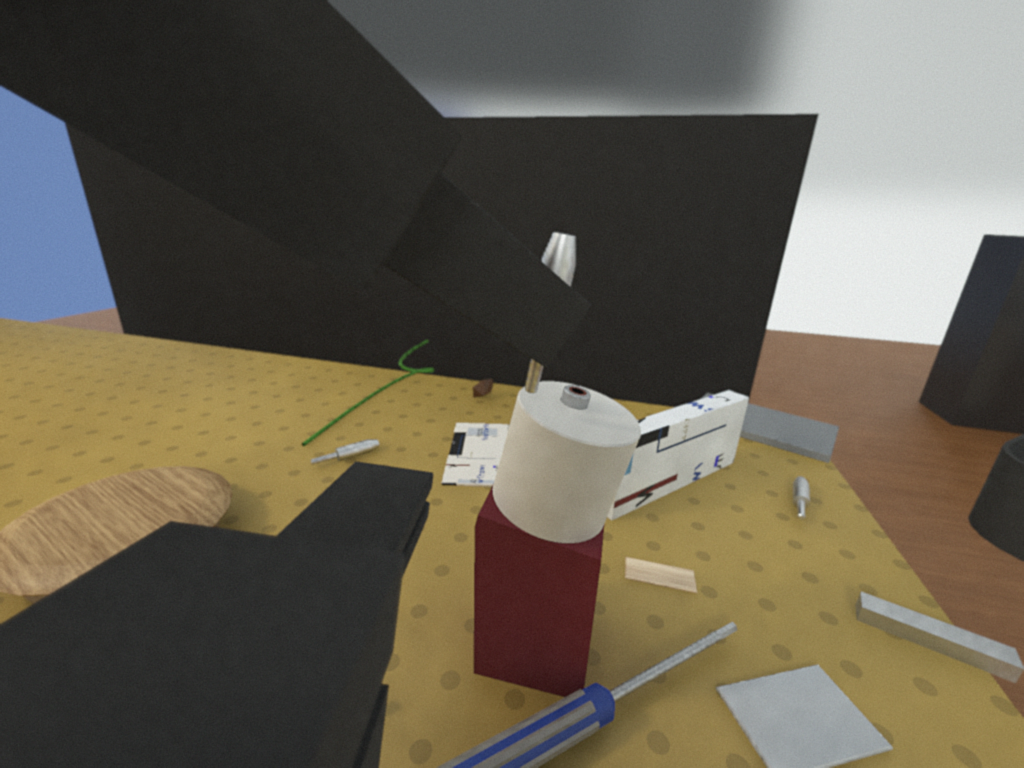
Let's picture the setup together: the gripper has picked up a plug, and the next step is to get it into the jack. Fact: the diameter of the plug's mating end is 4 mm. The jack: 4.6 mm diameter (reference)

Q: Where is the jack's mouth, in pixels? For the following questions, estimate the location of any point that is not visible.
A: (577, 391)
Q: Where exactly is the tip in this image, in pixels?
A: (530, 392)
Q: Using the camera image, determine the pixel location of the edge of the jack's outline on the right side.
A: (584, 393)
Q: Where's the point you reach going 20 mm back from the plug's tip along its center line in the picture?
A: (543, 331)
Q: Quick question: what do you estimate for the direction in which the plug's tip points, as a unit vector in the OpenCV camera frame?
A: [-0.18, 0.91, 0.37]
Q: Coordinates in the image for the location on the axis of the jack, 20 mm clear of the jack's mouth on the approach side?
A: (595, 337)
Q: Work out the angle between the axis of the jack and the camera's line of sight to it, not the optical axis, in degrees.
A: 68°
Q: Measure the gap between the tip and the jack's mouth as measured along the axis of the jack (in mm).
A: 1.5 mm
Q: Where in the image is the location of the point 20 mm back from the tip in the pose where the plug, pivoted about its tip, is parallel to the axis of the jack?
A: (547, 332)
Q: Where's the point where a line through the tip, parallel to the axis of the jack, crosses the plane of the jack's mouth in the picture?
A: (529, 396)
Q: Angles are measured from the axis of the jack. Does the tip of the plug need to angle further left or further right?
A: Further left
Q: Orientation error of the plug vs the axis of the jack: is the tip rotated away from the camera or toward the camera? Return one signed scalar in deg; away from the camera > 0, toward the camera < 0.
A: -1
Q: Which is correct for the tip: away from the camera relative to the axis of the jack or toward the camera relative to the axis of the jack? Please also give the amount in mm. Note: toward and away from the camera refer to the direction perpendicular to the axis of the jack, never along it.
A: toward, 16.4 mm
